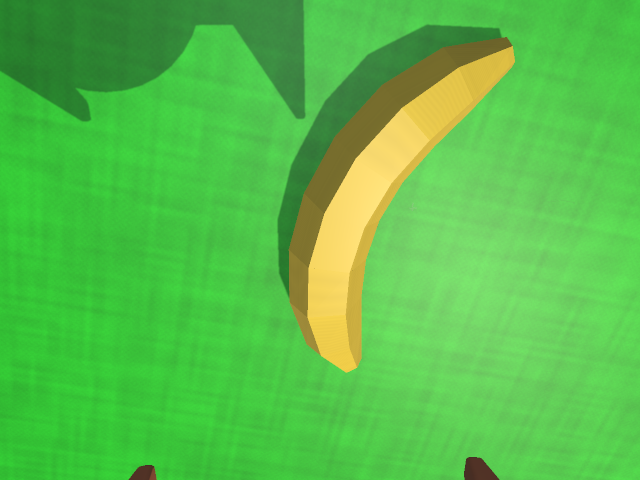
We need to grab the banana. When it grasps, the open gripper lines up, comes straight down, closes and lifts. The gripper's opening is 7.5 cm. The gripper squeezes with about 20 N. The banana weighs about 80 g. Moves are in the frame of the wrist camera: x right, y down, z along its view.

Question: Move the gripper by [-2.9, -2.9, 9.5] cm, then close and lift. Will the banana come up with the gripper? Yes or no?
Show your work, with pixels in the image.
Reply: Open fingertips: [154, 306] and [334, 303]
Their height above the table: 1.8 cm
Way in: a finger hits the banana at [337, 307].
Answer: No

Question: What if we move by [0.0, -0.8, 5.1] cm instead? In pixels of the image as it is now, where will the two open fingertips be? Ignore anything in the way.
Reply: [201, 384] and [424, 379]
